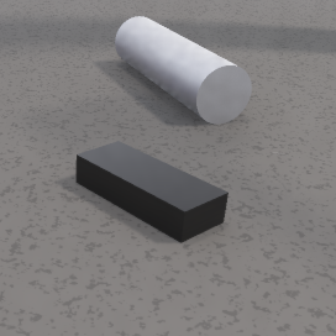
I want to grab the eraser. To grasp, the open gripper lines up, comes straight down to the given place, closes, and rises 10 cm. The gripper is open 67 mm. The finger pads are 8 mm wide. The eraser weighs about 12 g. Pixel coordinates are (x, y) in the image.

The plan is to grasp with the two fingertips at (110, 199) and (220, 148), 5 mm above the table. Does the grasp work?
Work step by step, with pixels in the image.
Way in: clear.
The fingers overlap it by 7 mm from their tips.
Width at the pads: 21 mm
Once gripped, the pads press on it head-on.
Weight: about 12 g
Center of mass: (146, 186), 3 mm horizontally from the middle of where it's gripped
The pads can hold that.
Answer: Yes.
